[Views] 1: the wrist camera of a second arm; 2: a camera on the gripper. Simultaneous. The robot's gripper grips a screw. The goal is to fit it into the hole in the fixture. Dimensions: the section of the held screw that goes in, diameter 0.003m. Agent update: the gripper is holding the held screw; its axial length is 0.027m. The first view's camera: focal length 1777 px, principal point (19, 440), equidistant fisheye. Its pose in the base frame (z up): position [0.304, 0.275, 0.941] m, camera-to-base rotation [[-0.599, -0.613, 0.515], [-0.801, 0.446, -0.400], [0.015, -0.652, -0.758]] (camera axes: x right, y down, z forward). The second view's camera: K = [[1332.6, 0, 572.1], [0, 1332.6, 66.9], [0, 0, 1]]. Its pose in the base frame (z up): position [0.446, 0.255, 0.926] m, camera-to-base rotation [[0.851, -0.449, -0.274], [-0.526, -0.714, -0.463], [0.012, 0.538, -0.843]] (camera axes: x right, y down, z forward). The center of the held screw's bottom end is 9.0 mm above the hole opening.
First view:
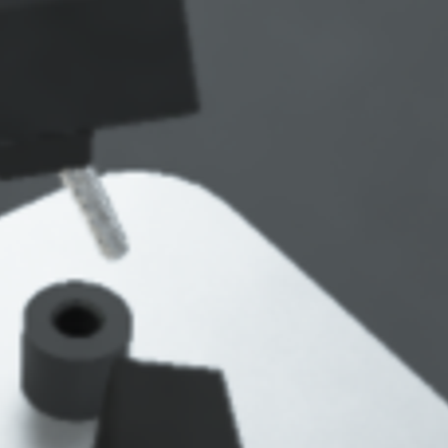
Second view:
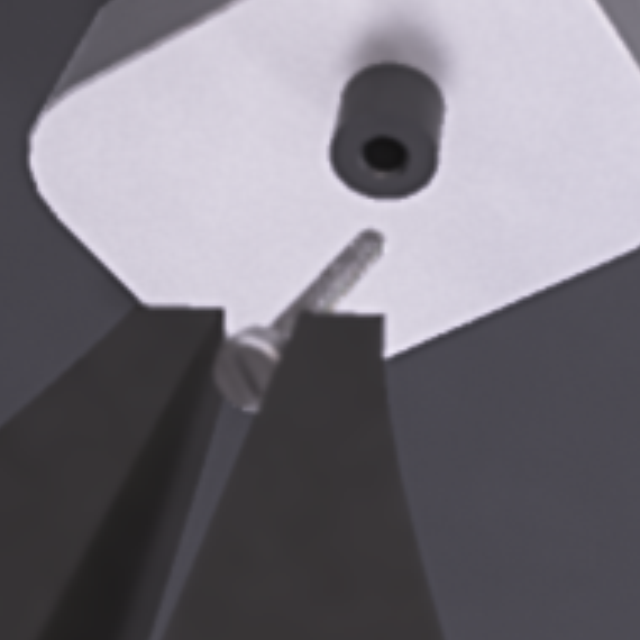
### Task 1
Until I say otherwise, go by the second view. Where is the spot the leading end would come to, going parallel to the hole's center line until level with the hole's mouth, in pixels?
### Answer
(383, 182)

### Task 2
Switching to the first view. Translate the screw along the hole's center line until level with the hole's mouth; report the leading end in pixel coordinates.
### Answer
(109, 319)

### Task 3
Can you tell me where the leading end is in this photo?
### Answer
(114, 248)

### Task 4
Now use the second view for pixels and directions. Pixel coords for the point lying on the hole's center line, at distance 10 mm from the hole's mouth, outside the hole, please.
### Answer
(371, 224)

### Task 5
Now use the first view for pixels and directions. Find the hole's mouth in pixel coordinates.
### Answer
(77, 318)

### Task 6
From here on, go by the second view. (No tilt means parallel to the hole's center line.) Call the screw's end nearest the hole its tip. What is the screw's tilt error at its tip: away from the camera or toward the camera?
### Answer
The tip is off by 16° away from the camera.

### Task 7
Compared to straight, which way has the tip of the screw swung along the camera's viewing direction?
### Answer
Away from the camera

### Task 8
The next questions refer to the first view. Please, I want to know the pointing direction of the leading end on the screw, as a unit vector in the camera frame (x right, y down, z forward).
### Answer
[0.29, 0.44, 0.85]

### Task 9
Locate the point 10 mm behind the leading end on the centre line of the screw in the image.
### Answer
(85, 186)

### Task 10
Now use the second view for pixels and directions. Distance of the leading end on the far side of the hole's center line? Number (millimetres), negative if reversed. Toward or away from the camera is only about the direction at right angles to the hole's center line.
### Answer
2.9

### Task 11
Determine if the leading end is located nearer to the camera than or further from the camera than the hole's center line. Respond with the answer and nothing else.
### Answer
Further

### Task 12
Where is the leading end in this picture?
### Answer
(372, 242)

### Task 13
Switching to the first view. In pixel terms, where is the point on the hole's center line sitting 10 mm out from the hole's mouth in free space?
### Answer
(81, 239)

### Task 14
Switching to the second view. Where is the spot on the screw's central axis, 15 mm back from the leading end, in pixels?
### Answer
(310, 308)

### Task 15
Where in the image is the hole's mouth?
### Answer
(383, 157)

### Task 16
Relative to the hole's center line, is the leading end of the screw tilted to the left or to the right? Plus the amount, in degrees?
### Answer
15° right

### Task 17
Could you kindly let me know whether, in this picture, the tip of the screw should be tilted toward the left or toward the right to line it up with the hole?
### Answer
The tip should be tilted toward the left.
